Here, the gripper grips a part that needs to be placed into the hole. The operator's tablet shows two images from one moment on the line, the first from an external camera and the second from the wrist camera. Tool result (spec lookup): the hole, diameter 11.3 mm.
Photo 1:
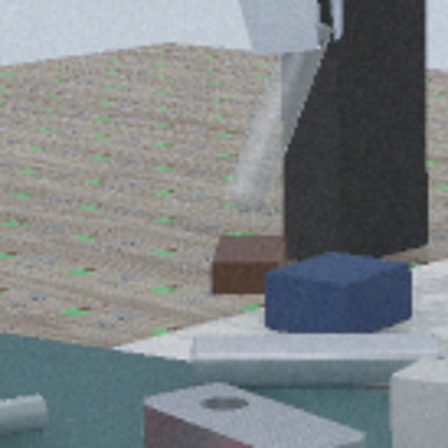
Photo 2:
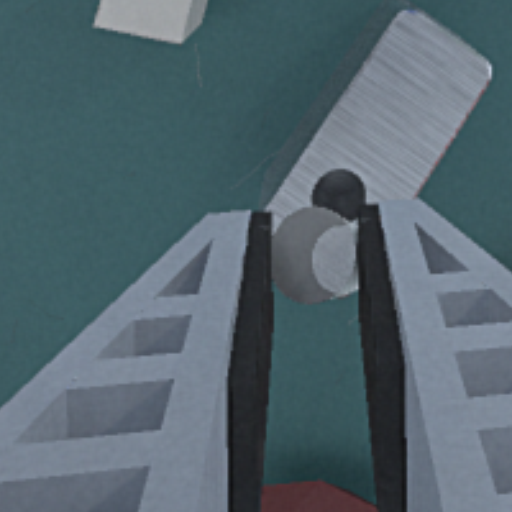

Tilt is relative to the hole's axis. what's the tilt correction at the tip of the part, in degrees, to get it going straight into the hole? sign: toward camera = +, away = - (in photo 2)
+21.0°
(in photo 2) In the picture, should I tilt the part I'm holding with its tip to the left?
Yes
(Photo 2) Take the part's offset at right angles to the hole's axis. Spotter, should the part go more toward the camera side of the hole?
No
